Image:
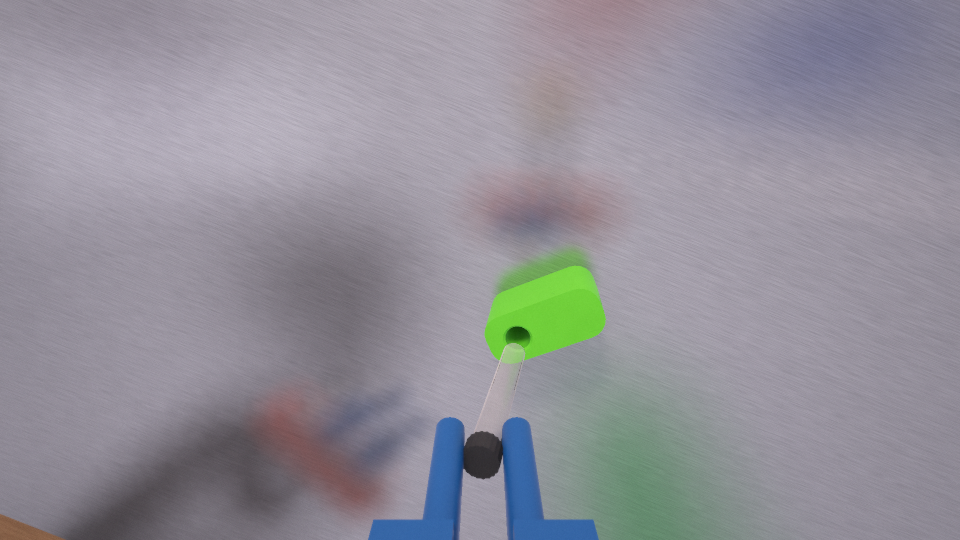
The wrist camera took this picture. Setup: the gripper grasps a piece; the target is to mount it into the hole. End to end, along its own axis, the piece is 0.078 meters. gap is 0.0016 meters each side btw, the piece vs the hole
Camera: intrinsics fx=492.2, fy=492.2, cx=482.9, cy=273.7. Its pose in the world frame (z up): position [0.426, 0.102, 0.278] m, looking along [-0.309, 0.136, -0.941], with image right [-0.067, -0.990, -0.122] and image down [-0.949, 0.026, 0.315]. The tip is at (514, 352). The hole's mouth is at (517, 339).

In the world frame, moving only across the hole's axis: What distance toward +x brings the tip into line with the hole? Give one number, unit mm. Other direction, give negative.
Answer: -8
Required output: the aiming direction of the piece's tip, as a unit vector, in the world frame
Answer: [0.00, -0.08, -1.00]
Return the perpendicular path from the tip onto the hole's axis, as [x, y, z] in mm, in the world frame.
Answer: [-8.4, 0.6, 0.0]
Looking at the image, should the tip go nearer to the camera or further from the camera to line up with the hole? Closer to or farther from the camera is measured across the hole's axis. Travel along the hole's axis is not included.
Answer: Further
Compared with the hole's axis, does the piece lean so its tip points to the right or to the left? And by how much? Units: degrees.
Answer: Right, 5°
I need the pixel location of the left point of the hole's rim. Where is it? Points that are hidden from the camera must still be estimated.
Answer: (505, 337)
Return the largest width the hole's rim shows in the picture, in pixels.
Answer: 25 px
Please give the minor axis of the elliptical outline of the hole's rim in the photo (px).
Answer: 23 px
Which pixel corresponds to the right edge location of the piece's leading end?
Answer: (524, 353)
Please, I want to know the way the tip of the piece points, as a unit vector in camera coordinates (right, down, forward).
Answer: [0.20, -0.31, 0.93]
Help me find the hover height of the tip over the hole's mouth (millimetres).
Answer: 31 mm
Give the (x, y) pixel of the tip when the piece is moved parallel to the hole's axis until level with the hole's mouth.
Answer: (518, 324)
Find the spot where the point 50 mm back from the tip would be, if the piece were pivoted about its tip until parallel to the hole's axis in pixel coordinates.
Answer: (506, 414)
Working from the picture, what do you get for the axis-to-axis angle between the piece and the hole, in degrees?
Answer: 5°
